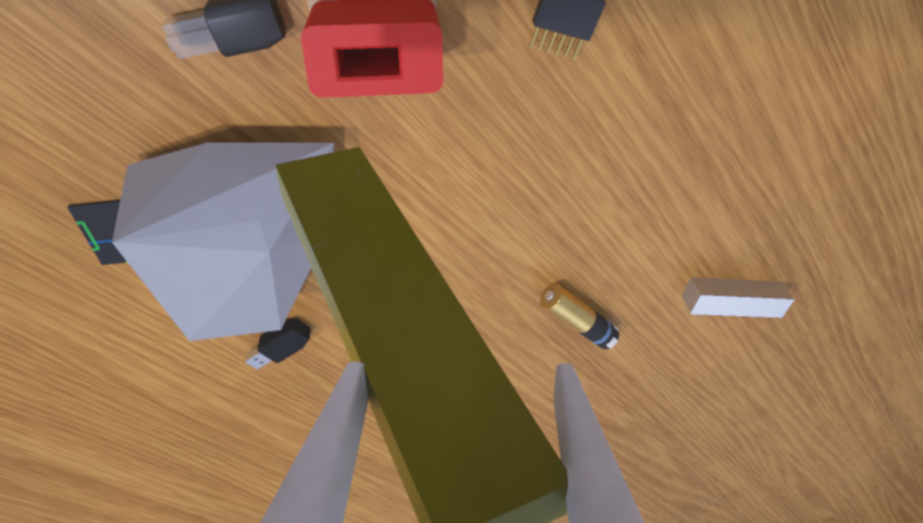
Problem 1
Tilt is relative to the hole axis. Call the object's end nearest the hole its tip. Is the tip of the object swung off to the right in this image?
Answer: No.
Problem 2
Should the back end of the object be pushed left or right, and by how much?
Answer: Left, 20°
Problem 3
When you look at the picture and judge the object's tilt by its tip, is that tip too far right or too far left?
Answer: The tip is too far left.
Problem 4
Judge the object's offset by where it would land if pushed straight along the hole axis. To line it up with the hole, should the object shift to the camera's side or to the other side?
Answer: the camera's side
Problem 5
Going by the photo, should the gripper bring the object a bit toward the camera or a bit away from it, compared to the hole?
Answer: A bit toward the camera, 3.6 mm.
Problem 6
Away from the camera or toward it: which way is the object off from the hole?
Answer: away
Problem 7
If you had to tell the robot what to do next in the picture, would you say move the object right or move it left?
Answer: I'd say move it right.
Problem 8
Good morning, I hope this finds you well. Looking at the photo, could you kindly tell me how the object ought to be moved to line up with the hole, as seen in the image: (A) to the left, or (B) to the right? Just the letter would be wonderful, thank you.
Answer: B
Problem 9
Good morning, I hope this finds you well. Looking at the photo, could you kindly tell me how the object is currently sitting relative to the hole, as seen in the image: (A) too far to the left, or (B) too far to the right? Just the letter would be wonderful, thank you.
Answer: A
